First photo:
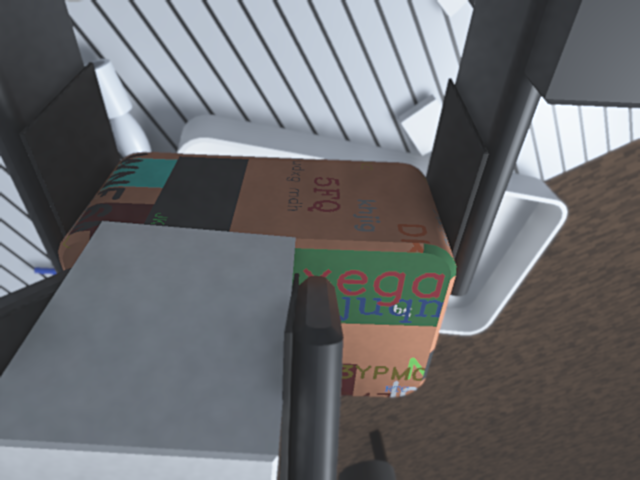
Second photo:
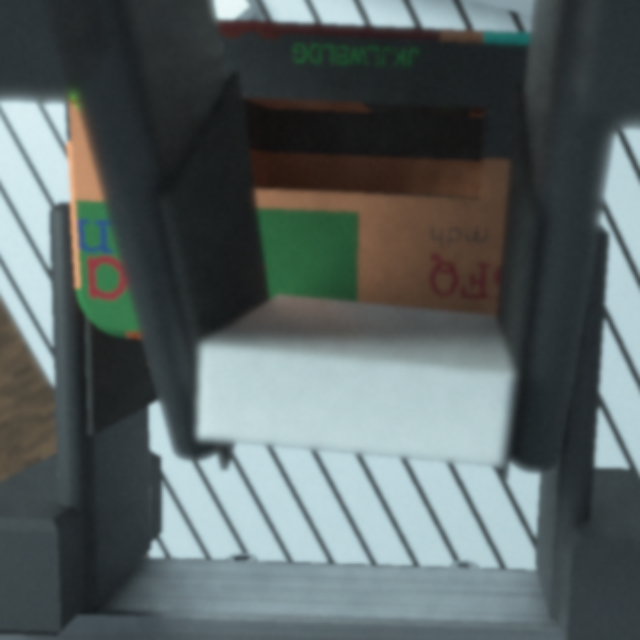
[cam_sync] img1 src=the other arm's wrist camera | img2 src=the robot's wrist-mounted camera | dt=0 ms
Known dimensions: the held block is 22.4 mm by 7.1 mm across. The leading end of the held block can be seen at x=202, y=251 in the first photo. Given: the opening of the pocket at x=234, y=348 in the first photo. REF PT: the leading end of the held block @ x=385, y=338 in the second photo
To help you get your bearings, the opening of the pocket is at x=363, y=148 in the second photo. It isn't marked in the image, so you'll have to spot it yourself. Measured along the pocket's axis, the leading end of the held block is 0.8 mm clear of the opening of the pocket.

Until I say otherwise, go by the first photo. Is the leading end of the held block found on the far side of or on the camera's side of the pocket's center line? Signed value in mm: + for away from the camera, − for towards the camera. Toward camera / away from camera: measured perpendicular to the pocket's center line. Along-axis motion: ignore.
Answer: -18

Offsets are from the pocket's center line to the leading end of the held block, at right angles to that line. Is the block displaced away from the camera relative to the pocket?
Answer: No

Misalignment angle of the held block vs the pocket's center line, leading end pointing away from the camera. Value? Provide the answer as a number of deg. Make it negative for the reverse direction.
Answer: 0

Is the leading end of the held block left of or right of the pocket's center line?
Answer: Left

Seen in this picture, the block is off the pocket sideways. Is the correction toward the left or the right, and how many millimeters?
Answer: Toward the right, 7 mm

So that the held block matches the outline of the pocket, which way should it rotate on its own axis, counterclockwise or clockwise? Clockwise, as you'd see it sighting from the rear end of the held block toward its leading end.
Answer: Counterclockwise

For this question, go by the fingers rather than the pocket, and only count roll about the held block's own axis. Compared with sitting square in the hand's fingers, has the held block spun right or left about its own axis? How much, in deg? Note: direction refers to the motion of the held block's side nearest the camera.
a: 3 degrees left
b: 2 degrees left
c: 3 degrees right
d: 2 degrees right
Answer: c
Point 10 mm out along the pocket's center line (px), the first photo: x=223, y=408
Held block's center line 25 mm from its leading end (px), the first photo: x=137, y=447
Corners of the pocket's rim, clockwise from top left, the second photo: x=241, y=97, x=486, y=107, x=482, y=199, x=243, y=189
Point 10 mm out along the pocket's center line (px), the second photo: x=352, y=144
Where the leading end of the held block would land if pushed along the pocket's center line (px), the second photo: x=385, y=337
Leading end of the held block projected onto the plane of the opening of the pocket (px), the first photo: x=203, y=247

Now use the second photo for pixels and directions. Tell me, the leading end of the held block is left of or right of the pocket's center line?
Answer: Right
